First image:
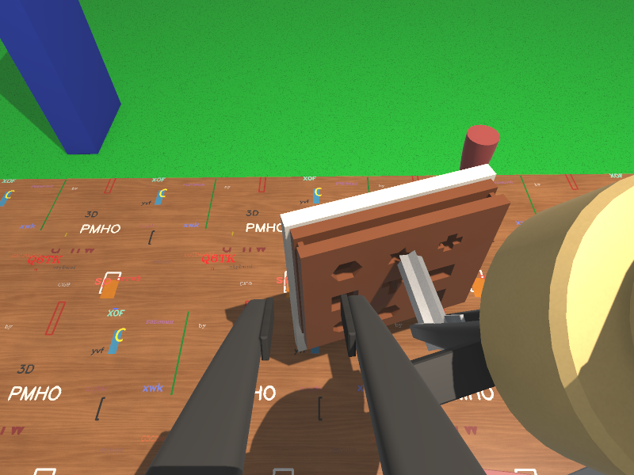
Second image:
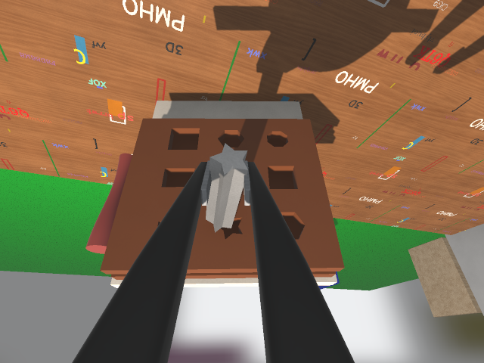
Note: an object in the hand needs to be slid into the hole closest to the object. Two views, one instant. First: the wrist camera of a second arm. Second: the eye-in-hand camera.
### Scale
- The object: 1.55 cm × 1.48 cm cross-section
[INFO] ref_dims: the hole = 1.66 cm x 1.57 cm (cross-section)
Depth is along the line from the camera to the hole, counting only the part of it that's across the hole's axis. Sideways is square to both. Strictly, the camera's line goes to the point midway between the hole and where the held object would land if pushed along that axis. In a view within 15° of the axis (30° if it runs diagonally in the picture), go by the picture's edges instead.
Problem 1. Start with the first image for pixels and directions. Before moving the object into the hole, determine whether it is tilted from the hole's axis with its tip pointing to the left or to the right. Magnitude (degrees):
7° right
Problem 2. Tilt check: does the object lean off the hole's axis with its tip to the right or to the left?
right
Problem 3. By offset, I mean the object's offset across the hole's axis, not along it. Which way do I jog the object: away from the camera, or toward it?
toward
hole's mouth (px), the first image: (399, 256)
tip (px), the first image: (408, 258)
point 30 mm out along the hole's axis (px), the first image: (422, 298)
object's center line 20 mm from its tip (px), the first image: (419, 286)
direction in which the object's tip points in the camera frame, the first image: [-0.18, -0.76, 0.62]
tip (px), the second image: (219, 220)
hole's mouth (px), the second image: (230, 225)
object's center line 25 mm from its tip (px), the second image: (223, 198)
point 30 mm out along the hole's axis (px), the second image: (229, 200)
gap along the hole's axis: 1.0 mm
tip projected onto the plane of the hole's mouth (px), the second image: (220, 220)
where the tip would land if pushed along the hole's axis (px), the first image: (408, 257)
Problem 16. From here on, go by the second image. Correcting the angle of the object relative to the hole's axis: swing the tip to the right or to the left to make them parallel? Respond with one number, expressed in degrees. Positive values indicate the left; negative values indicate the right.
-7
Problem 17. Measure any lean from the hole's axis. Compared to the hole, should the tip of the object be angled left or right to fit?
Right.
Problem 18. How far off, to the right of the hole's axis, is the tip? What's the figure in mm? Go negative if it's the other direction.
-5.6
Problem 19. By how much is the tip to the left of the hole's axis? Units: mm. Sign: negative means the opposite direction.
5.6
